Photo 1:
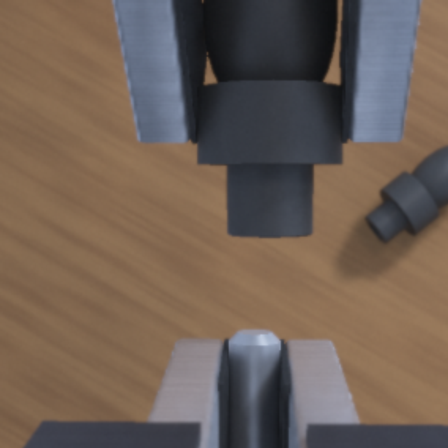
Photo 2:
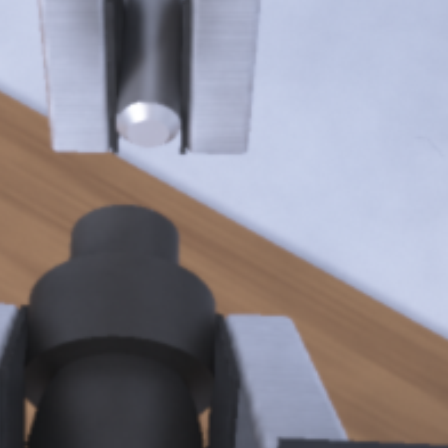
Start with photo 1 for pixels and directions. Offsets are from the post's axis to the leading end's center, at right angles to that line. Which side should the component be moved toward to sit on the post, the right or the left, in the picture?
left

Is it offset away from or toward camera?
Away

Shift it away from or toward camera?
Toward
